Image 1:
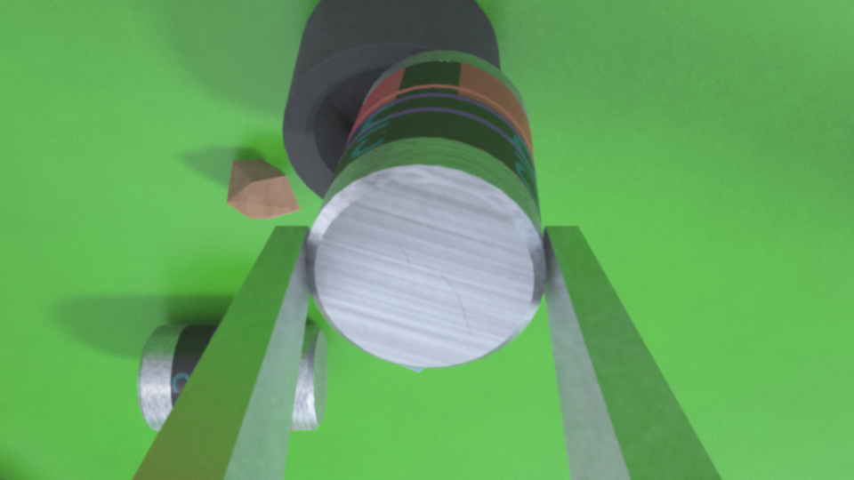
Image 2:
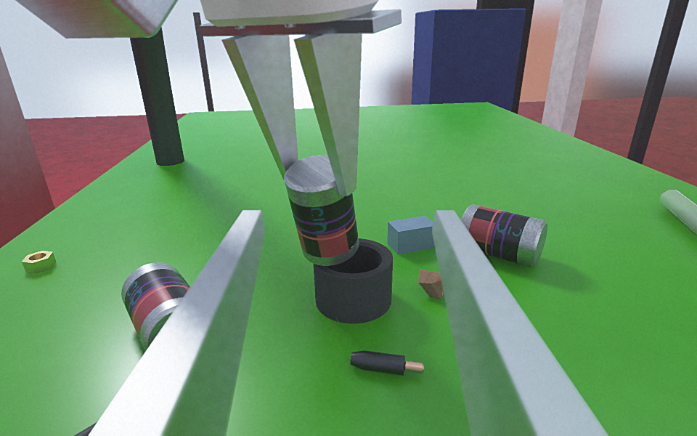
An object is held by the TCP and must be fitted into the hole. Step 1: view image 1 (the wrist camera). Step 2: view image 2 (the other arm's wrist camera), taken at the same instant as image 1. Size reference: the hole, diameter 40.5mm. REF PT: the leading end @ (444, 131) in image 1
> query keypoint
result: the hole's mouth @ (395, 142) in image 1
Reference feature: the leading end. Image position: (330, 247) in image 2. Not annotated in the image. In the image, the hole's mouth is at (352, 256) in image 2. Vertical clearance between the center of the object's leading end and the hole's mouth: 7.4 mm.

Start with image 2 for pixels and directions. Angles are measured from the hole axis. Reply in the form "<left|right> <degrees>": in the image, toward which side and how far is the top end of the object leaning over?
left 6
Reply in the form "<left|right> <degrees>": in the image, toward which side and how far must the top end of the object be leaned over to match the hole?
right 6
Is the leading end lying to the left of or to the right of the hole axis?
Left
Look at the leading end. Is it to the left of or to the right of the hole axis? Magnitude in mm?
15.0 mm left
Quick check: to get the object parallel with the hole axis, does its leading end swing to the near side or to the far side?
Near side
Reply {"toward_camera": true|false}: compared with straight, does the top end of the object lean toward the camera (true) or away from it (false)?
{"toward_camera": true}
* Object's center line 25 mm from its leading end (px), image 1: (437, 178)
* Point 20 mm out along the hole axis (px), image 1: (392, 197)
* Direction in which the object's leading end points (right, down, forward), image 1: [0.07, -0.51, 0.86]
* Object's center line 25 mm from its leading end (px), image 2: (325, 219)
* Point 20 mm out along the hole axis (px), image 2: (352, 230)
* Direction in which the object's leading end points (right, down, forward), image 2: [0.12, 0.77, 0.62]
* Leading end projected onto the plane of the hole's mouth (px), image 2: (331, 256)
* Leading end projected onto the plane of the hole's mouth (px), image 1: (444, 112)
